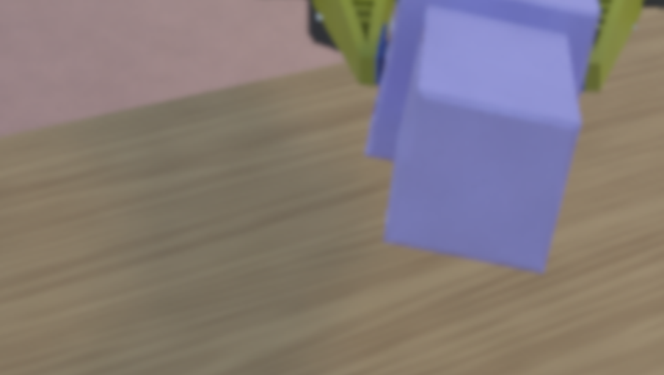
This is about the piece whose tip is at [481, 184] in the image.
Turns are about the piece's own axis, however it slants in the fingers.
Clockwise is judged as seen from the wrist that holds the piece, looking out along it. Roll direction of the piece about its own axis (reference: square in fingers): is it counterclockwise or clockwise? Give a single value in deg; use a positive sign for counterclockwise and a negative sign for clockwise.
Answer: 10.8
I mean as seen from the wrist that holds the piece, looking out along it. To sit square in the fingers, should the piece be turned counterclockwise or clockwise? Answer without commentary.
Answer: clockwise
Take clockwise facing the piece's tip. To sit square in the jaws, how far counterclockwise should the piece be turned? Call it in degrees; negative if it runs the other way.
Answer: 10.8
